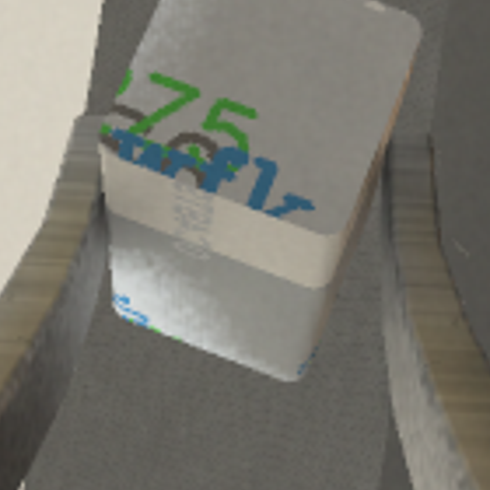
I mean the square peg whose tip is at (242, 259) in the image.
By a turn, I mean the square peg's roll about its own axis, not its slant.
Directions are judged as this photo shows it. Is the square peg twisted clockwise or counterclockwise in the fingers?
Clockwise
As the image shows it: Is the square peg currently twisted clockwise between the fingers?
Yes
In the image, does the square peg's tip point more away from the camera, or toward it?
Away
